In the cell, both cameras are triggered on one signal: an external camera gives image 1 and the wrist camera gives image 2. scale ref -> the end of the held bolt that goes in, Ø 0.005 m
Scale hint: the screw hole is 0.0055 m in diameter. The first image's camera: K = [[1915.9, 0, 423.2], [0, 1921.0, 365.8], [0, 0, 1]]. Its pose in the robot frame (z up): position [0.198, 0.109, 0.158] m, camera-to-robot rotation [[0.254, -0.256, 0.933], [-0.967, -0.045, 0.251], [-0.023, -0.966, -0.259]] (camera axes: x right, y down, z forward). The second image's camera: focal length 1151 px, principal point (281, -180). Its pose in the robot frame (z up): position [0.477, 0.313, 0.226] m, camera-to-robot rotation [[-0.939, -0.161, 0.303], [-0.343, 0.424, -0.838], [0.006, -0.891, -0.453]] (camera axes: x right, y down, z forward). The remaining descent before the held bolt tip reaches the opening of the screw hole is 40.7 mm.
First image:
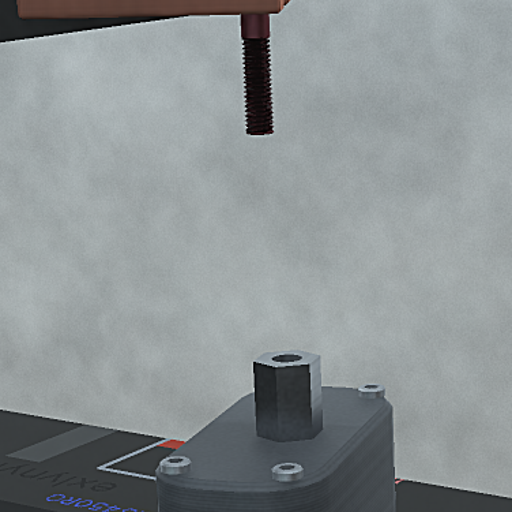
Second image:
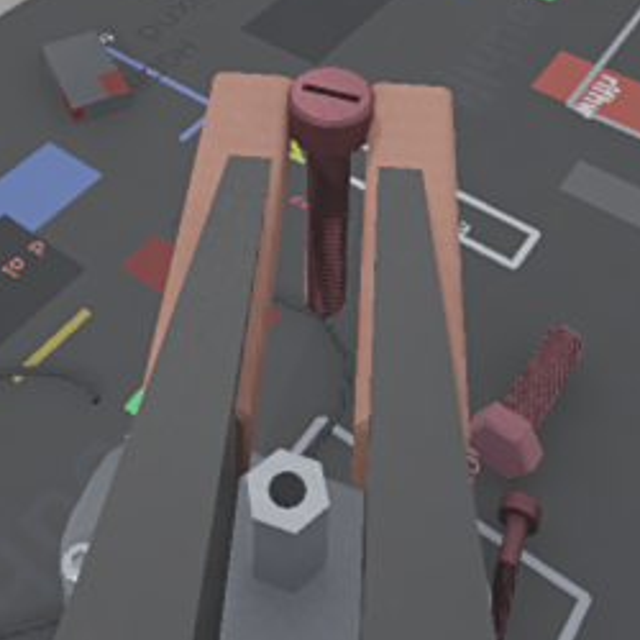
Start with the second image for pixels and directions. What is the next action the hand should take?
Shift the held bolt 4.3 mm to the left and 2.8 mm further from the camera. Then slide it straight in.
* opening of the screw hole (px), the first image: (286, 358)
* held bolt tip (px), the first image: (259, 133)
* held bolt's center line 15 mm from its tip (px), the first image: (256, 43)
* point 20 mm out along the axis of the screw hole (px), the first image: (282, 247)
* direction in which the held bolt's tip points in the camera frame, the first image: [0.02, 0.97, 0.25]
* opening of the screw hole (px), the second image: (287, 489)
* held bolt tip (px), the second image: (325, 301)
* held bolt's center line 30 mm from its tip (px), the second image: (330, 106)
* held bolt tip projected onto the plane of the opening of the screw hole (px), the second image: (318, 511)
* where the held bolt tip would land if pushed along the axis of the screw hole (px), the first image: (270, 365)
